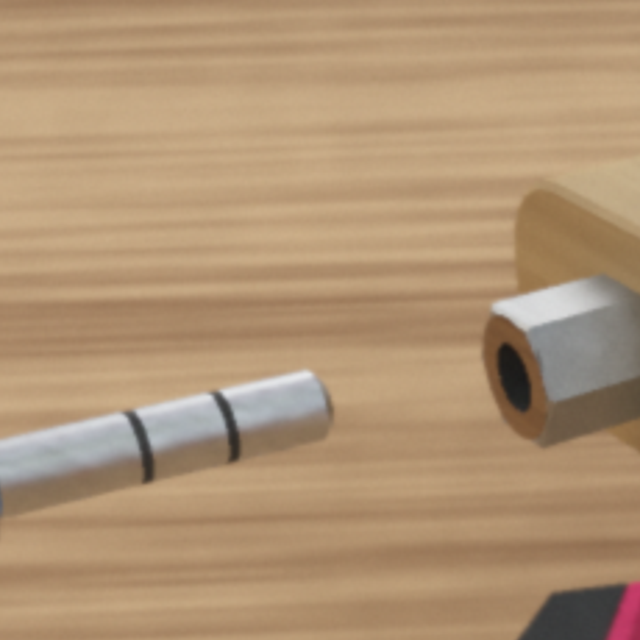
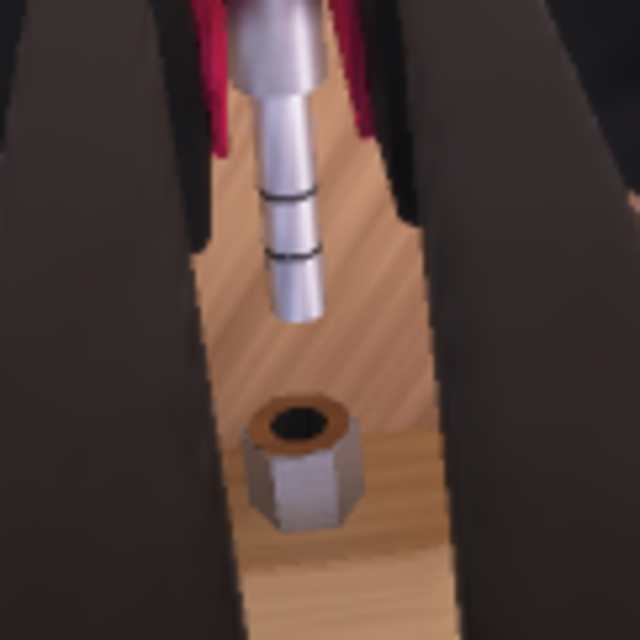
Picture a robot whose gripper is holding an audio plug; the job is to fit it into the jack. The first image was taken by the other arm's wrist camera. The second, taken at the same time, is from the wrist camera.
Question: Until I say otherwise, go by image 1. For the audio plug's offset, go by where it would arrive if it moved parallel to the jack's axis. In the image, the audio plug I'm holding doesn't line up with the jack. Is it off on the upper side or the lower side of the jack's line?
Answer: upper
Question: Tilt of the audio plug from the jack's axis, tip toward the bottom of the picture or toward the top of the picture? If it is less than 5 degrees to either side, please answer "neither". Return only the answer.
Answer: neither
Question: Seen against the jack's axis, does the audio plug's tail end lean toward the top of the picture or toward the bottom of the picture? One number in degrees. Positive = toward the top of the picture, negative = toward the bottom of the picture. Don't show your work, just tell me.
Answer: +3
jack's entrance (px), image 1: (514, 377)
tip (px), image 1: (324, 403)
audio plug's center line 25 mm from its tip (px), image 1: (39, 470)
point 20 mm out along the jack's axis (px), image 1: (313, 436)
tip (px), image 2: (298, 311)
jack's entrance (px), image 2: (298, 424)
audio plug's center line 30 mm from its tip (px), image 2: (278, 74)
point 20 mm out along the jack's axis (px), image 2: (283, 288)
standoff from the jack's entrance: 18.0 mm
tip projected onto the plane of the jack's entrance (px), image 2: (312, 433)
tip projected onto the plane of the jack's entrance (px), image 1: (504, 351)
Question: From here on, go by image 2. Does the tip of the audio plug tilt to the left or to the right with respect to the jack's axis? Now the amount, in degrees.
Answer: left, 1 degree
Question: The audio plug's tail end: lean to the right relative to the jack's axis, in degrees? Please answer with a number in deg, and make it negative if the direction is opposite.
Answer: +1
